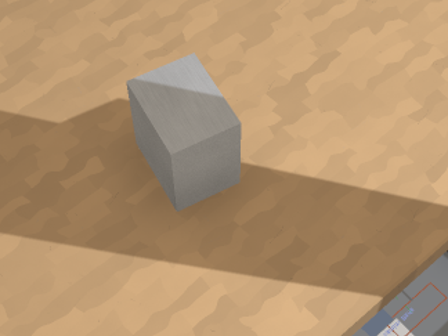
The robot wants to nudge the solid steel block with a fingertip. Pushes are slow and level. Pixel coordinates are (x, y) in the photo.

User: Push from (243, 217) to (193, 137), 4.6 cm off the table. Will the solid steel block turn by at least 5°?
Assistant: No

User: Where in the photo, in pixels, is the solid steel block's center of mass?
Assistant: (185, 133)

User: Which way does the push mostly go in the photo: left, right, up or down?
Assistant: up
